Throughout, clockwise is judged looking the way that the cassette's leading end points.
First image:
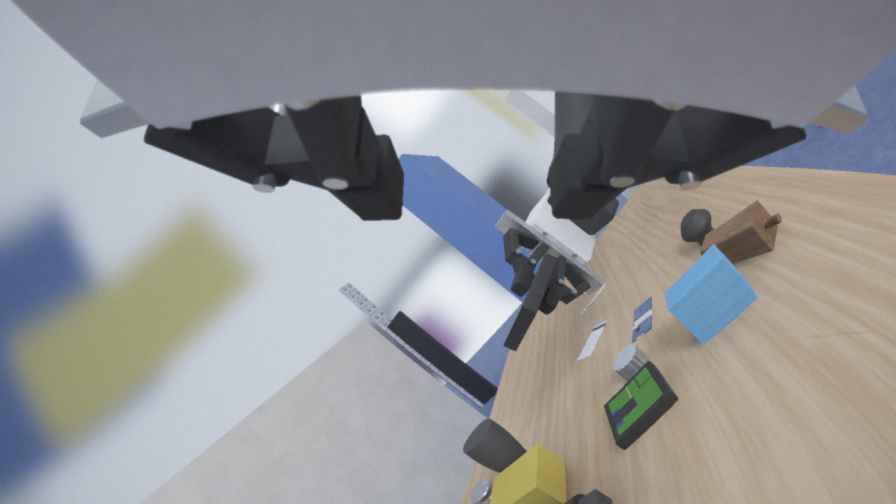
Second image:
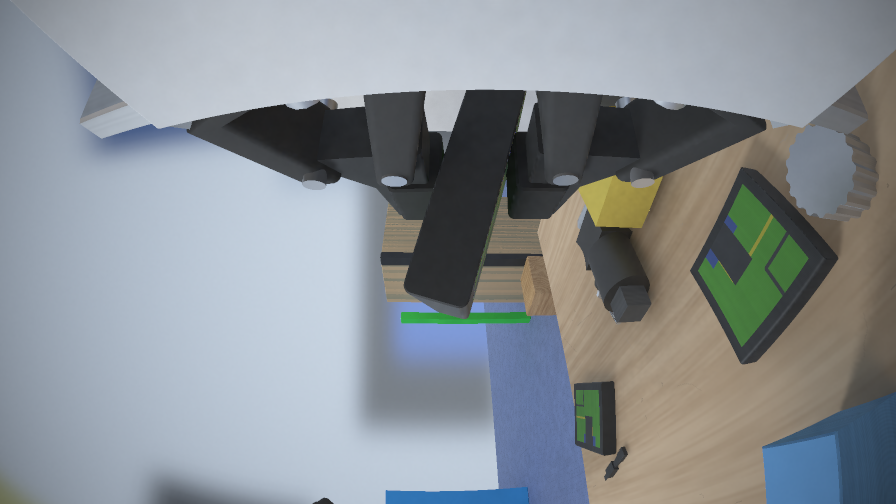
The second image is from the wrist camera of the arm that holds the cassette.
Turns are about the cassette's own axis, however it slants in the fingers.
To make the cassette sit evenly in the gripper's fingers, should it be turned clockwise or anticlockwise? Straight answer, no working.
Anticlockwise
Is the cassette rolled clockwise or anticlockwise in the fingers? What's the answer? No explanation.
Clockwise
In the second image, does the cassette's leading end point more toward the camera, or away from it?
Away
